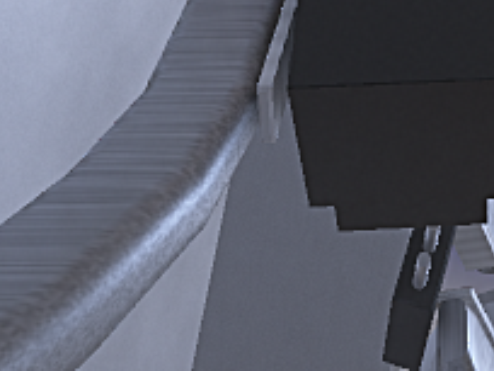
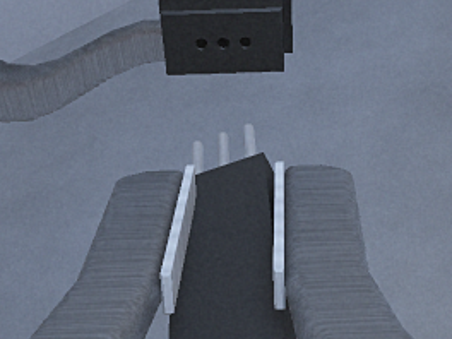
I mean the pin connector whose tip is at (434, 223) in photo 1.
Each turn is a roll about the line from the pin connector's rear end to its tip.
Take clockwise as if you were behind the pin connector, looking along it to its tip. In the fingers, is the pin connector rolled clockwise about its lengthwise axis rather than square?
No
